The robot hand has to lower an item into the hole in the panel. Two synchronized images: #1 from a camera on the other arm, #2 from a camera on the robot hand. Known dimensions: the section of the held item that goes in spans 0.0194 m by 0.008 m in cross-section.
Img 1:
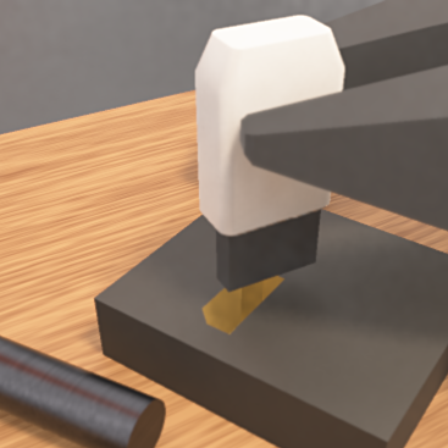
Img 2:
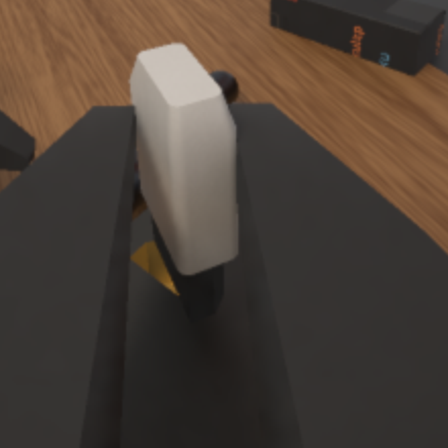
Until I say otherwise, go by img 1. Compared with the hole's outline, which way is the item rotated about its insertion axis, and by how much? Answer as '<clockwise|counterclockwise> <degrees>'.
clockwise 28

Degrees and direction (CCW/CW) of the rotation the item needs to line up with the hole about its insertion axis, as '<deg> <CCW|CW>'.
28 CCW

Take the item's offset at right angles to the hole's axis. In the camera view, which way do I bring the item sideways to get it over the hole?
To the left

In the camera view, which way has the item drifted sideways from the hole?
To the right

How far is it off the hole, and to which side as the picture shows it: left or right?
4.3 mm to the right

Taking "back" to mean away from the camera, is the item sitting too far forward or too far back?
too far back

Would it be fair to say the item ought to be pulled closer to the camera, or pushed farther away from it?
pulled
